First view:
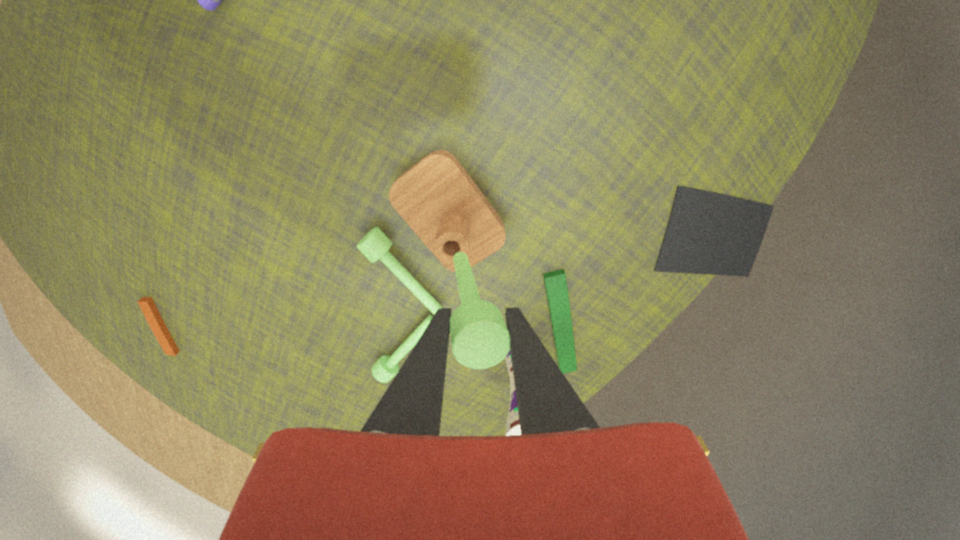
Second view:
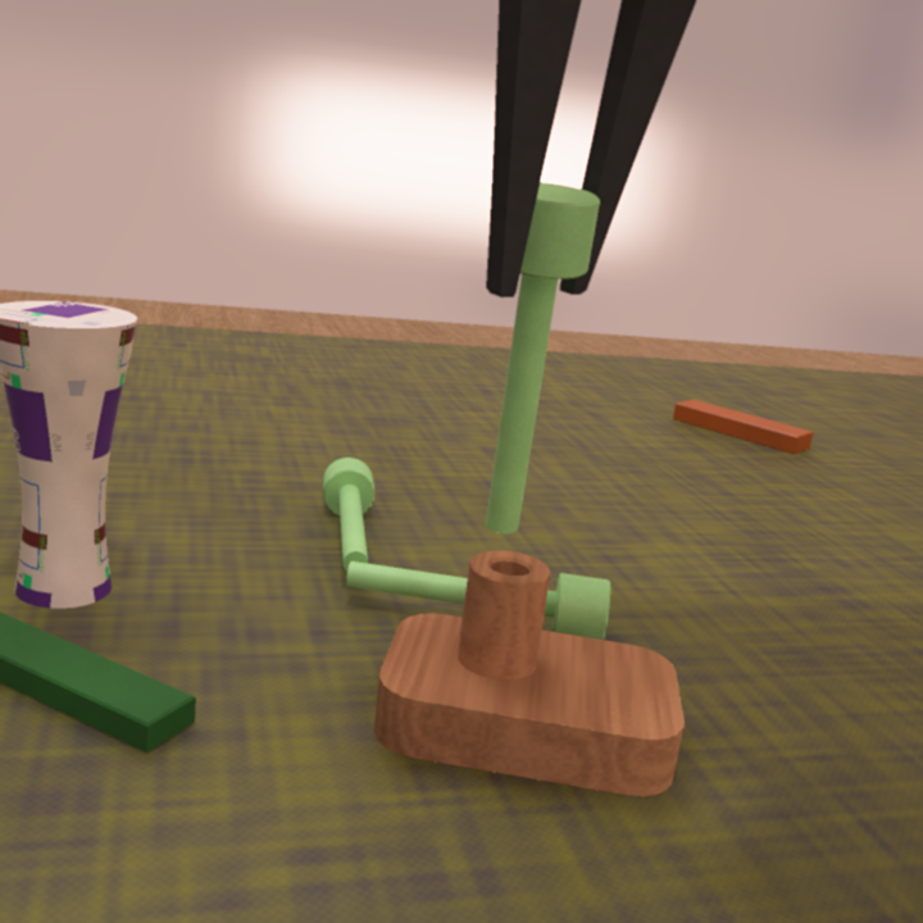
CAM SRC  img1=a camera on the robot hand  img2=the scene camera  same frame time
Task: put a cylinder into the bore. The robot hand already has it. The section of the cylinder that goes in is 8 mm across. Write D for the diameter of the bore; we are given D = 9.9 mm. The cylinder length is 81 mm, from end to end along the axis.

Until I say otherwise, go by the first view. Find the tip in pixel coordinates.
[460, 258]
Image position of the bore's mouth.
[451, 248]
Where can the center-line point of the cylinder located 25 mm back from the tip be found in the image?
[465, 278]
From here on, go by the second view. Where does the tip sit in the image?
[501, 525]
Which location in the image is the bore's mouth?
[510, 566]
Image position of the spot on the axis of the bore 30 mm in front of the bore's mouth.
[526, 452]
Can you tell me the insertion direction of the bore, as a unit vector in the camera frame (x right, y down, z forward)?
[-0.12, 0.95, 0.29]
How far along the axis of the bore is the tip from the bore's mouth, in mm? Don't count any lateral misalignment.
12 mm
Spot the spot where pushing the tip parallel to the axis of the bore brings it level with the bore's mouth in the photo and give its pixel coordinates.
[495, 570]
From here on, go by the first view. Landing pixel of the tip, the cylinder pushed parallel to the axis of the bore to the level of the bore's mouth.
[461, 248]
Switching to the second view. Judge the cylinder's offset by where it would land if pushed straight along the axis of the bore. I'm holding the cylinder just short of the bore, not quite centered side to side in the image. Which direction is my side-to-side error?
Leftward.
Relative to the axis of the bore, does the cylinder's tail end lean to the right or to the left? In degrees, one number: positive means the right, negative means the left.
+0.7
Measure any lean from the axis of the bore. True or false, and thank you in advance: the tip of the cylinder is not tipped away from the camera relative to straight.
False
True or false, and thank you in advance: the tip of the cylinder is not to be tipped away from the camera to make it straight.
True
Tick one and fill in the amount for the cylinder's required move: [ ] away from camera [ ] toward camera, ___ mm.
Away from camera, 4 mm
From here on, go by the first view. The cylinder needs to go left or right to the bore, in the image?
Left
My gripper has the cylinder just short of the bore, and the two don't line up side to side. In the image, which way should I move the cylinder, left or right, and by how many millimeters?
Left, 5 mm
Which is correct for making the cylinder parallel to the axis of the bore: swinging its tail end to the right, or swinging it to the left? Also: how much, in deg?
6.4° left
